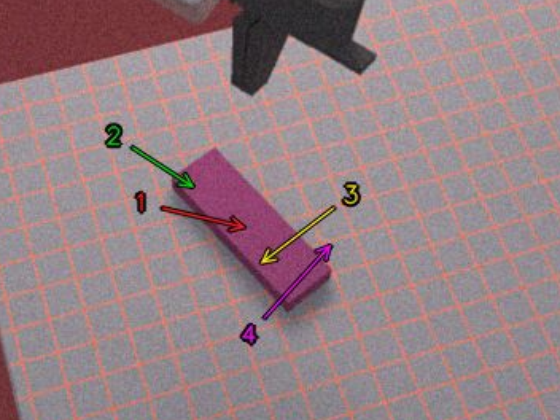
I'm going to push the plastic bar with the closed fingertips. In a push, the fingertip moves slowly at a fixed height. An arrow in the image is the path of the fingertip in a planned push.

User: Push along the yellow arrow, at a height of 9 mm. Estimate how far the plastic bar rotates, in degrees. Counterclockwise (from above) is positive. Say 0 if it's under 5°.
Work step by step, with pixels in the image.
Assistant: The push goes from [333, 208] to [262, 262].
In the image, it goes mostly left.
The center of mass is at [250, 227].
The push's line passes below the center of mass.
Pushing left, below the center of mass, turns it clockwise.
Answer: -32
